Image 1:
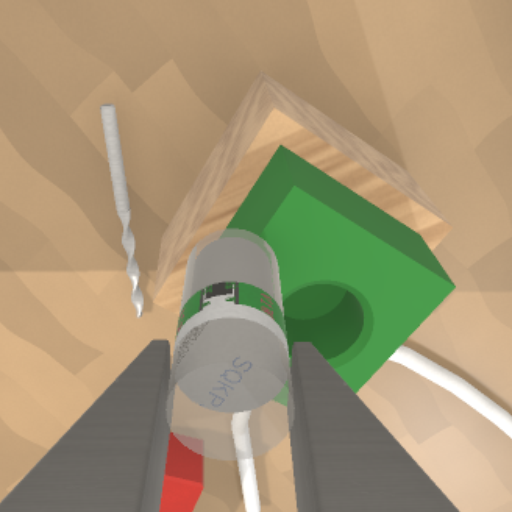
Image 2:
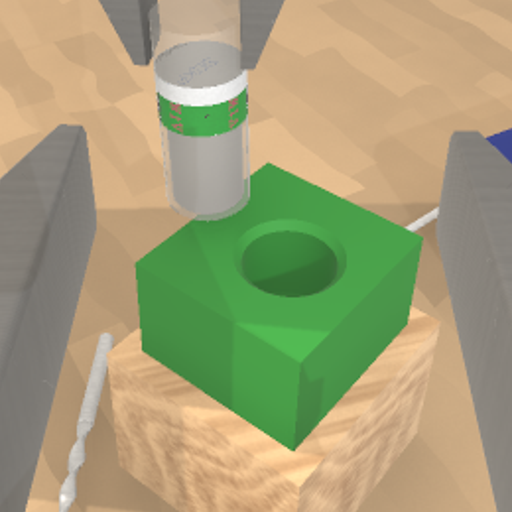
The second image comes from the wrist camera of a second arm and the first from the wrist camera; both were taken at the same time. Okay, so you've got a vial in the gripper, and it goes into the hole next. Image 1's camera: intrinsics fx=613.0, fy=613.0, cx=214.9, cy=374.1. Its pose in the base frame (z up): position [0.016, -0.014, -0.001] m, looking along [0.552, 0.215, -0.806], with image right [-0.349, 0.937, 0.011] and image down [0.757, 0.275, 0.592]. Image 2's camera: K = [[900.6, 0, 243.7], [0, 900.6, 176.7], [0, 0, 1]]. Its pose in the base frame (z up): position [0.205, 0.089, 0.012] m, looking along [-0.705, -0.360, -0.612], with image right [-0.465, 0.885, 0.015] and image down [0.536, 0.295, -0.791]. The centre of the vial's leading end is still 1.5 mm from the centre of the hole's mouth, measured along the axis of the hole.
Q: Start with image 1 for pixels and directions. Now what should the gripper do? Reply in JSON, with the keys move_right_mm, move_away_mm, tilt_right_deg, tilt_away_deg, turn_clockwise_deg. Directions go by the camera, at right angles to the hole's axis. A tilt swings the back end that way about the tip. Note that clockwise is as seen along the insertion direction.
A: {"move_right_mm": 15.8, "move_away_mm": 19.3, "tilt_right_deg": 2, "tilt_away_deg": 0, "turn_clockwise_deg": 0}
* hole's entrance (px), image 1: (319, 328)
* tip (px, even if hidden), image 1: (232, 269)
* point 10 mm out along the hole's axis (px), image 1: (326, 353)
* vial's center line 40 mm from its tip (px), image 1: (230, 389)
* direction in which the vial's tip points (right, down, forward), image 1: [0.03, -0.59, 0.80]
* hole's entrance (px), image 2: (289, 256)
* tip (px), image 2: (208, 196)
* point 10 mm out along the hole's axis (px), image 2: (292, 220)
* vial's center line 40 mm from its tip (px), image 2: (198, 38)
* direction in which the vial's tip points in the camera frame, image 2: [0.03, 0.79, 0.61]
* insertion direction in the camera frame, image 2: [-0.01, 0.79, 0.61]
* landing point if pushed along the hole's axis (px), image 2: (208, 202)
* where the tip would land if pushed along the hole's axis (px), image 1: (232, 266)
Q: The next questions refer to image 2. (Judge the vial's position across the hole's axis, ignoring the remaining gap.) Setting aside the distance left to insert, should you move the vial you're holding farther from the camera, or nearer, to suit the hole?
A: Nearer
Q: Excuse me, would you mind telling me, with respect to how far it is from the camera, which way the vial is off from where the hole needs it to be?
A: Too far from the camera
